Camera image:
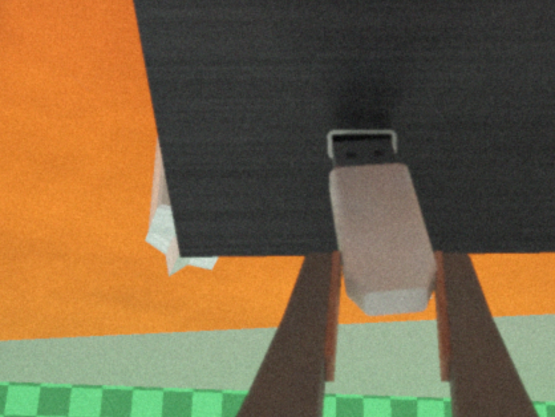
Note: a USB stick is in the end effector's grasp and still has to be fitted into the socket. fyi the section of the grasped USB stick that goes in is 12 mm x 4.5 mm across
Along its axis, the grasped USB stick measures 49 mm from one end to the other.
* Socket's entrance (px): [362, 144]
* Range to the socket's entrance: 18.3 cm
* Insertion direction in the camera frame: [-0.03, -0.63, 0.78]
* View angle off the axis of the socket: 29°
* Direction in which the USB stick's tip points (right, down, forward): [-0.14, -0.62, 0.77]
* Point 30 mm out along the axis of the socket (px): [362, 225]
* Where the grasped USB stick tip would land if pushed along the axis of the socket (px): [361, 134]
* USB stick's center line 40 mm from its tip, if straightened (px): [362, 270]

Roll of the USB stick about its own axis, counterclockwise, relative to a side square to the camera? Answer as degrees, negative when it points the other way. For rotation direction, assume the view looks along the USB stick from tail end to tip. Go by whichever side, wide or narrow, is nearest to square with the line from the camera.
-10

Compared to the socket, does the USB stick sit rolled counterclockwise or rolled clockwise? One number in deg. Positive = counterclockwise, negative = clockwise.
0

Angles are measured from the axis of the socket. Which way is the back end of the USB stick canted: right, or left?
It's canted right.

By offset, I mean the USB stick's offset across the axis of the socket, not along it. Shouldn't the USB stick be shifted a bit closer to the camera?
No
